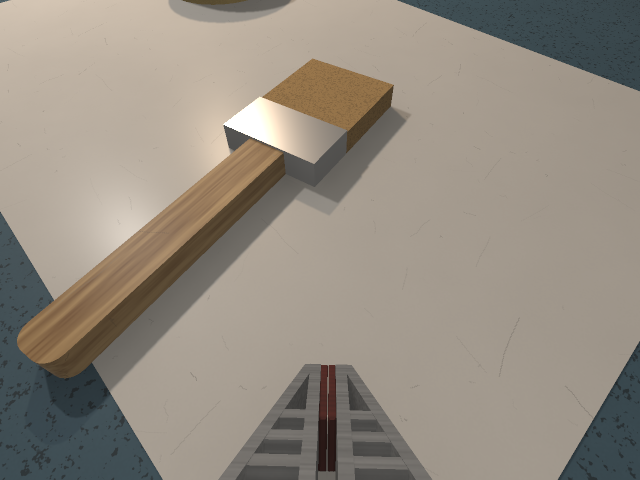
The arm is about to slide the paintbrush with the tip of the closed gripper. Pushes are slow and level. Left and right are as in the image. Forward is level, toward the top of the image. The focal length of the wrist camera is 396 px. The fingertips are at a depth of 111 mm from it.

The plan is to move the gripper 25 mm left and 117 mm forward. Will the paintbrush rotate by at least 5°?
No

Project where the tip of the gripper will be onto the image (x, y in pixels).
[269, 129]
